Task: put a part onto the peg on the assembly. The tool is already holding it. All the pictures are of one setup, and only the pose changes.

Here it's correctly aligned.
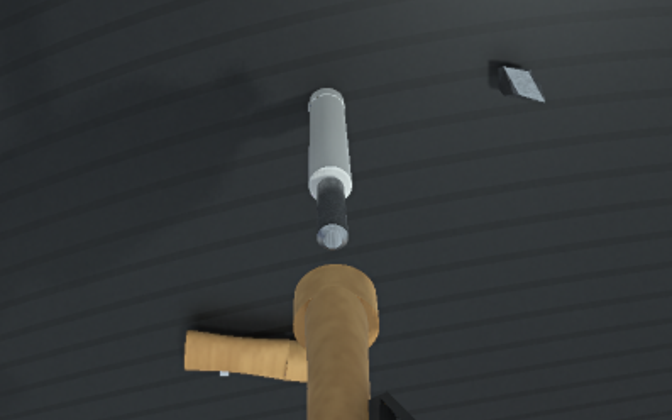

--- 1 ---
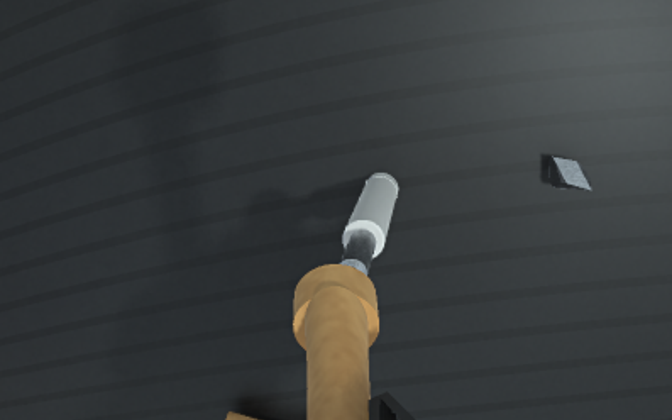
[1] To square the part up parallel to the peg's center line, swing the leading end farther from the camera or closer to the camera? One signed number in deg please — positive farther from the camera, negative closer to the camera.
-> 11
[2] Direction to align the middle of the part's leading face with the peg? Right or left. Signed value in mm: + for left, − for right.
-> -2
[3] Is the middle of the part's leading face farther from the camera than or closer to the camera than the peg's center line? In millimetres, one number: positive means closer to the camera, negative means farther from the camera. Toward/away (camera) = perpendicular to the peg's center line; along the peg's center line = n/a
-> 2
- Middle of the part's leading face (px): [335, 297]
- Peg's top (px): [351, 275]

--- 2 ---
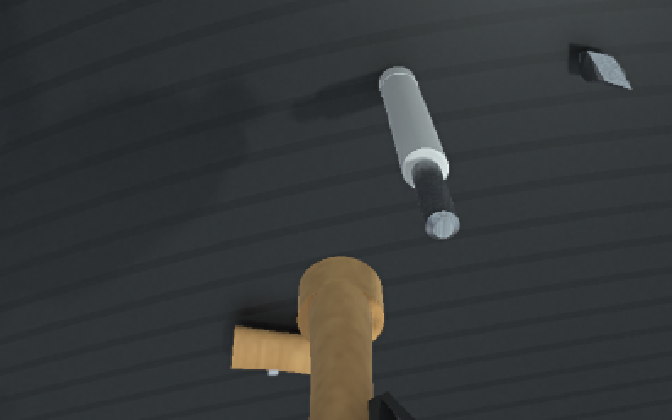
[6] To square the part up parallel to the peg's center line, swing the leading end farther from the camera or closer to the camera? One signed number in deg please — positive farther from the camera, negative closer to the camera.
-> 2
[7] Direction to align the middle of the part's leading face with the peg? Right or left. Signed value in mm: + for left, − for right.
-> -25
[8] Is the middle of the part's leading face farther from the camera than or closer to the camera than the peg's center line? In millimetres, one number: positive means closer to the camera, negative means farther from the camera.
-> -6
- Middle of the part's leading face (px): [340, 289]
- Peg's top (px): [443, 229]

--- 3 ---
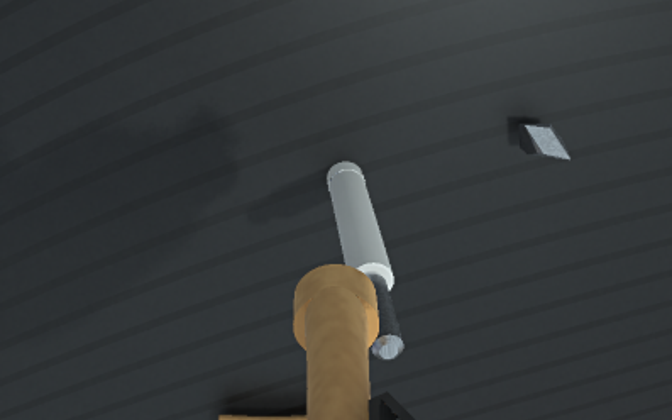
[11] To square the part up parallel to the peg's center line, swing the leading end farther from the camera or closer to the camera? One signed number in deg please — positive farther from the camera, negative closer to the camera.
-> 1
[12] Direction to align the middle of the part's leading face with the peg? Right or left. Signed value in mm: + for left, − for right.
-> -10
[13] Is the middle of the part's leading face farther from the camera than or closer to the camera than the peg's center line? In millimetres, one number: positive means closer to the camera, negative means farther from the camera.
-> 19
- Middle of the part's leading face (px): [335, 297]
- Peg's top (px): [388, 351]

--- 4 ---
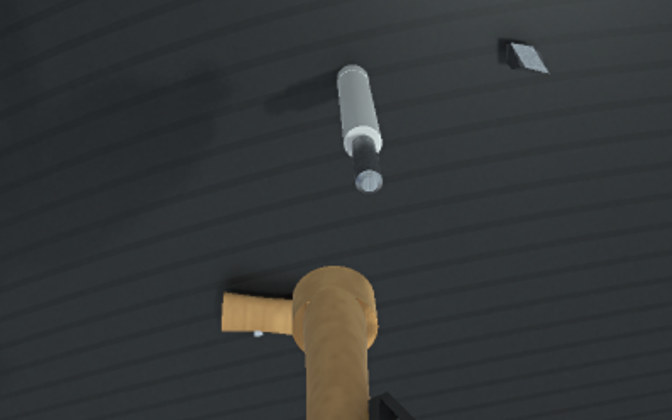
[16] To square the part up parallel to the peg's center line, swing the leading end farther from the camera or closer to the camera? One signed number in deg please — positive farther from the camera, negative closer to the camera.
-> 0
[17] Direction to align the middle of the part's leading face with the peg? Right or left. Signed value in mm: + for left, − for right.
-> -12
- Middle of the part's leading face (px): [333, 299]
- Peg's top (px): [369, 184]

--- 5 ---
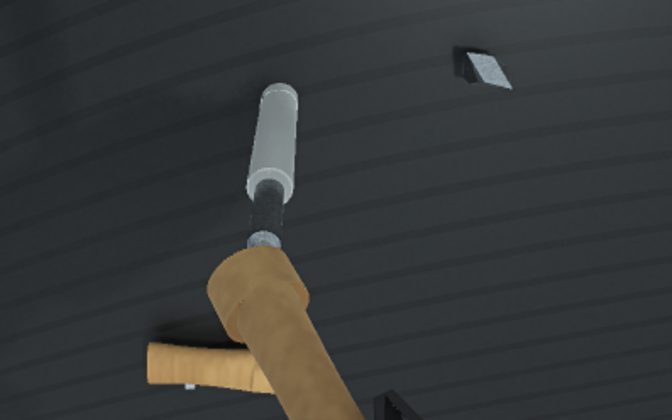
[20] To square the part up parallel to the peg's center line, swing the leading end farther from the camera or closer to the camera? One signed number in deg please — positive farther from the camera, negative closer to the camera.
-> 14
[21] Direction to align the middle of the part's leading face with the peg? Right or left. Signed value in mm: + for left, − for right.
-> -3
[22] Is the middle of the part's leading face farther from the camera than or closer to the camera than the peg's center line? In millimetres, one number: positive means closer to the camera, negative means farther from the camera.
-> 3
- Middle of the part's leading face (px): [247, 276]
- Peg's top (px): [263, 249]

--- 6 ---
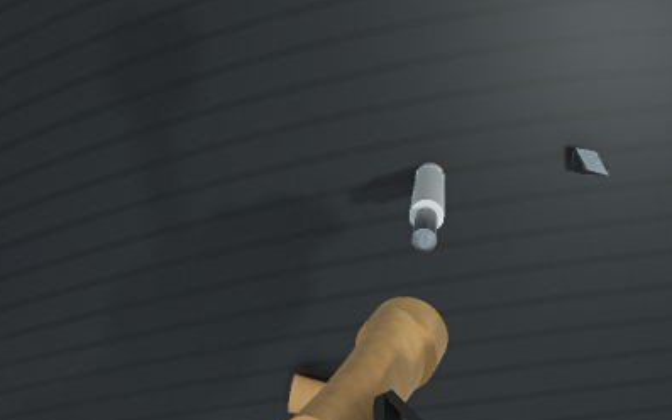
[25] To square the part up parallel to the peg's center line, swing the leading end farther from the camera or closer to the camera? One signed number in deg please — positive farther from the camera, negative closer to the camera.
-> 1
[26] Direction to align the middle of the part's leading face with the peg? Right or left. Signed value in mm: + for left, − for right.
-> -1
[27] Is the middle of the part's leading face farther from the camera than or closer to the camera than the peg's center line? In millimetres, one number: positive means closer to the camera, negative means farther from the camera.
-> -1
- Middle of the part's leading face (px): [408, 333]
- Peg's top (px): [424, 241]

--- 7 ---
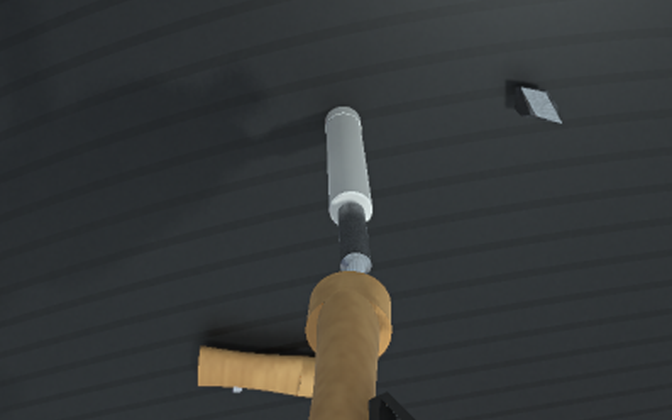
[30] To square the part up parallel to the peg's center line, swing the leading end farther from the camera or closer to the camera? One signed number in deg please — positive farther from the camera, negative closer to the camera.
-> -4
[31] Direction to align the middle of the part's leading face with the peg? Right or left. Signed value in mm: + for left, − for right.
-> -2
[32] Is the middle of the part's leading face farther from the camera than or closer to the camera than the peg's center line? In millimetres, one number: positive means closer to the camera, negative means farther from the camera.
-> 4
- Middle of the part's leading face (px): [350, 305]
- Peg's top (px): [356, 269]
